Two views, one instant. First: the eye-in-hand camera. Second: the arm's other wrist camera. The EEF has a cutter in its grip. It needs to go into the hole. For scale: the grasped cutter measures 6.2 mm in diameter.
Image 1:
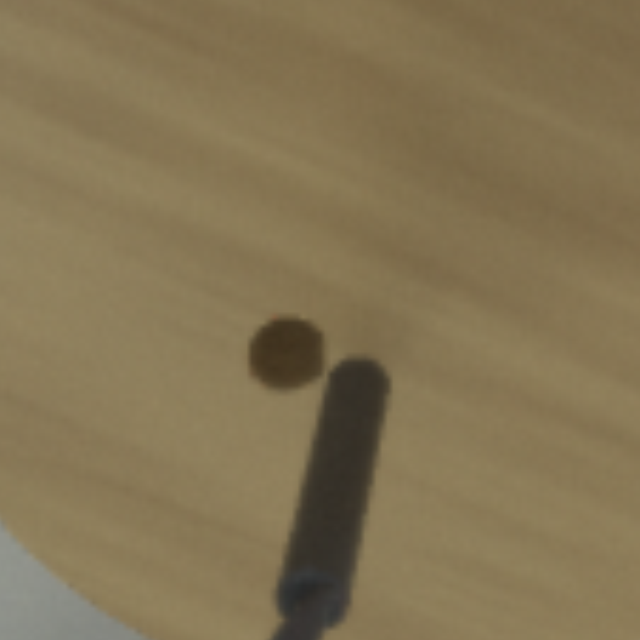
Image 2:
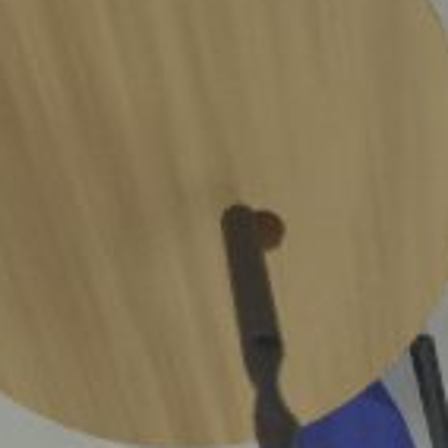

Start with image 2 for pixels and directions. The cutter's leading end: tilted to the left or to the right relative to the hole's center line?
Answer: Left

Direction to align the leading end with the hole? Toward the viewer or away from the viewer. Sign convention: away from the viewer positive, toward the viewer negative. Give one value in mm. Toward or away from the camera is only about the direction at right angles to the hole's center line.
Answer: +5.1

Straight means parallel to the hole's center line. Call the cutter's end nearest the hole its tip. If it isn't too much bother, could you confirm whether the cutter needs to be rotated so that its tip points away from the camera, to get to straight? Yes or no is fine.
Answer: Yes

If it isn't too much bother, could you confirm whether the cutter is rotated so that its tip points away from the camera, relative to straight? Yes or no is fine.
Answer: No
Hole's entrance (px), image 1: (287, 355)
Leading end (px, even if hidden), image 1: (359, 382)
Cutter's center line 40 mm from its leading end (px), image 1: (306, 627)
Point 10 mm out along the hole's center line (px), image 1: (290, 402)
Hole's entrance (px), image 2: (262, 232)
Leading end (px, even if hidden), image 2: (238, 218)
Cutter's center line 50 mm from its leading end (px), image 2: (273, 408)
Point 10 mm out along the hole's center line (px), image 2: (262, 256)
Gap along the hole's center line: 6.6 mm
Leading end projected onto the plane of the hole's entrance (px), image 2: (239, 203)
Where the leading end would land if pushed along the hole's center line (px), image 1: (355, 351)
